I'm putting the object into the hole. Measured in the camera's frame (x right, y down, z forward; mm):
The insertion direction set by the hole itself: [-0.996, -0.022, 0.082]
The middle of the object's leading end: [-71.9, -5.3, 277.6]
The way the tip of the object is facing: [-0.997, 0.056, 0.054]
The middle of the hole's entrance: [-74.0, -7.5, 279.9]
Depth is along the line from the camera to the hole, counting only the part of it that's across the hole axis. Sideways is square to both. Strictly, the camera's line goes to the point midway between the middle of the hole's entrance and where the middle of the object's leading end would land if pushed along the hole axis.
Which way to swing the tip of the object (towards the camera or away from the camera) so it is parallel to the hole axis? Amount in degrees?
Away, 1.7 degrees
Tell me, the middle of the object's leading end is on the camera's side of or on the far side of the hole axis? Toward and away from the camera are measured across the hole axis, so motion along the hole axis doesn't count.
Camera's side
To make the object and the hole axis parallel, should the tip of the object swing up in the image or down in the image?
Up
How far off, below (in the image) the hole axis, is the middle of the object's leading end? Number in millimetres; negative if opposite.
+2
